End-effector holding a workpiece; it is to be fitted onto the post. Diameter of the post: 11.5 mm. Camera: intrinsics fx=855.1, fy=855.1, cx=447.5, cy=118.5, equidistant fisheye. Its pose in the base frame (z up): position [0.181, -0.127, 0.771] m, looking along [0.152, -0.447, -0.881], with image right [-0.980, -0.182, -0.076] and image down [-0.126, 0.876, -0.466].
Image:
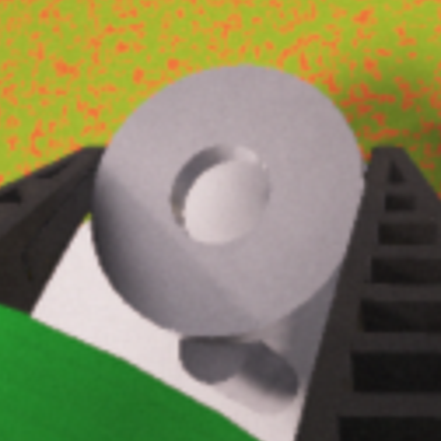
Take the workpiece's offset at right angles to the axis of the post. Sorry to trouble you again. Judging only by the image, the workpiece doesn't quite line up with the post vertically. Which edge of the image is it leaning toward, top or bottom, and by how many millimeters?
Top, 22.7 mm
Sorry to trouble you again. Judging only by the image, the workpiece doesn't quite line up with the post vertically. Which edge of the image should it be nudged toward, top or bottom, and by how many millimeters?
Bottom, 22.7 mm
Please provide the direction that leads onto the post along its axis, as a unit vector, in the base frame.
[0.00, 0.00, -1.00]
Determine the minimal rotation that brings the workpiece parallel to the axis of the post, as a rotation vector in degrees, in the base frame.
[1, 0, 0]
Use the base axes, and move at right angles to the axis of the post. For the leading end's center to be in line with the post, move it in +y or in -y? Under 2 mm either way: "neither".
+y
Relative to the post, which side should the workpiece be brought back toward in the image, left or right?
Left
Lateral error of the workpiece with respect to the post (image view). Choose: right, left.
Right
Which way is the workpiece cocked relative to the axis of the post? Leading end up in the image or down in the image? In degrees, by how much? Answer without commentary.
up, 1 degree
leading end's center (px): (232, 207)
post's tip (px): (212, 347)
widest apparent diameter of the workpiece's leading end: 276 px
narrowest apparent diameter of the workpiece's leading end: 247 px
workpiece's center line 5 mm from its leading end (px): (222, 195)
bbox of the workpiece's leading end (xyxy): [106, 84, 370, 345]
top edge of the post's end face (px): (215, 311)
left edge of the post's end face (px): (177, 346)
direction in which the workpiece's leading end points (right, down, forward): [0.08, 0.45, 0.89]
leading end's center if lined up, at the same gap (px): (211, 346)
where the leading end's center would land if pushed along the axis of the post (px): (233, 208)
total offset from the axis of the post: 22.7 mm
